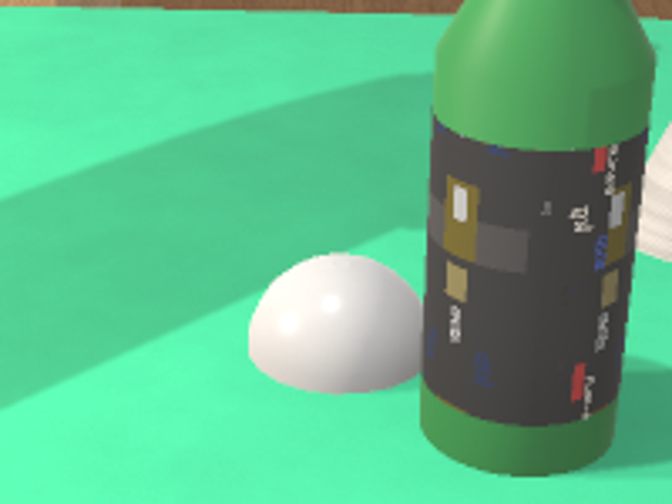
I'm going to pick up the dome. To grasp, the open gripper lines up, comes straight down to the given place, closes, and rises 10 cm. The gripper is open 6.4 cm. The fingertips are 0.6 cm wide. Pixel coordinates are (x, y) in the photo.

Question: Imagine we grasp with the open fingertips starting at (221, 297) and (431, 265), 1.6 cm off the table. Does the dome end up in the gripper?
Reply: No
